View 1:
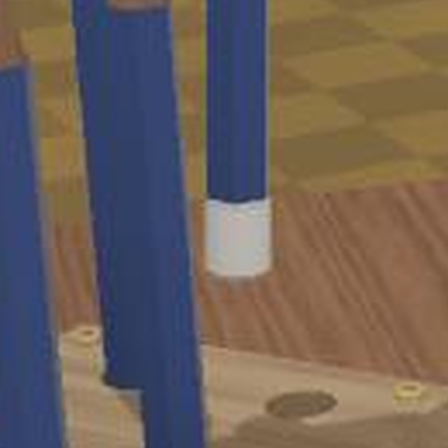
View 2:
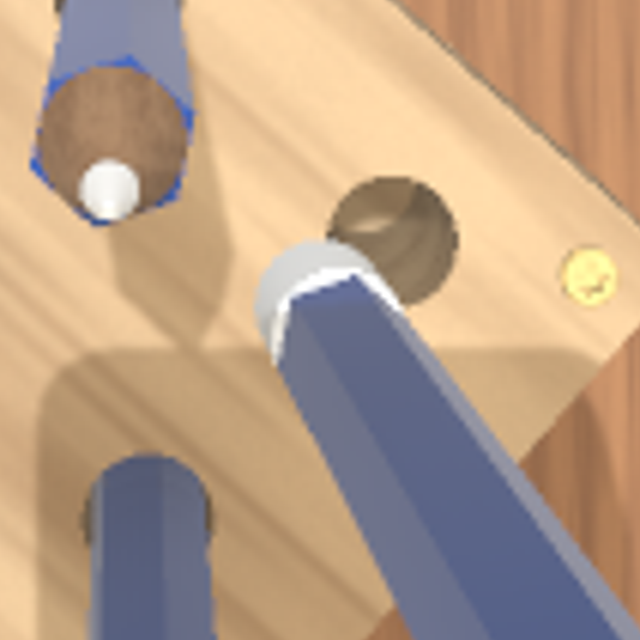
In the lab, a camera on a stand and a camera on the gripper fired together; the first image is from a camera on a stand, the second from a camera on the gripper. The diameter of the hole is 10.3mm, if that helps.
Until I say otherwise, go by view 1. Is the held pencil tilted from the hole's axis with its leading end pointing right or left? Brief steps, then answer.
Leading end at (237, 272)
30 mm back along its center line: (237, 67)
If it were straight, that would be at (221, 68)
The difference has a component of 16.1 px right
At about 7.41 px/mm, that's 16.1 / 7.41 = 2.2 mm
Its tail end leans asin(2.2 / 30) = 4° that way, so its leading end points left
So: Left
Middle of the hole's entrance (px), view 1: (300, 404)
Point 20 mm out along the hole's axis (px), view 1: (291, 273)
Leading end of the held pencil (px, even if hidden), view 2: (317, 303)
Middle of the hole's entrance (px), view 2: (392, 242)
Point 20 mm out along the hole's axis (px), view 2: (420, 301)
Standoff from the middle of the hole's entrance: 21.2 mm
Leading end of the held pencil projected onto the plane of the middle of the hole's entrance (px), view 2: (298, 240)
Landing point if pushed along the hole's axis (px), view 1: (249, 410)
